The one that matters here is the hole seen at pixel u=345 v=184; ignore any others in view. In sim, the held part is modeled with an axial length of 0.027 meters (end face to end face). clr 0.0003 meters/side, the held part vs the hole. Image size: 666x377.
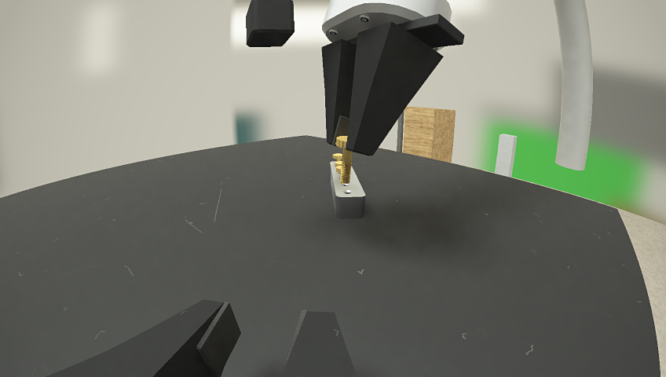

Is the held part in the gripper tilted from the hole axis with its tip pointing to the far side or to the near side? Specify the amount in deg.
Hard to tell from this view: probably between 22° to the near side and 15° to the far side. A closer look or another angle would help.

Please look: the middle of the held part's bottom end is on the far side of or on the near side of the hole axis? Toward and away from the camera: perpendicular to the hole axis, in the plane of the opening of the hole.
near side

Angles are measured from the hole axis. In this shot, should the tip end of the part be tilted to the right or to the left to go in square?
It should be tilted to the right.

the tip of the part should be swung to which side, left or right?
right
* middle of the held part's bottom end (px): [344, 182]
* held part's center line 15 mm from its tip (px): [347, 158]
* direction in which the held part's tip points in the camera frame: [-0.07, 0.90, 0.42]
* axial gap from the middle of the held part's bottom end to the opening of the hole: 28.1 mm
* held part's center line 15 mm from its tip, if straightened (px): [345, 157]
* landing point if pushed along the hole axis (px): [344, 224]
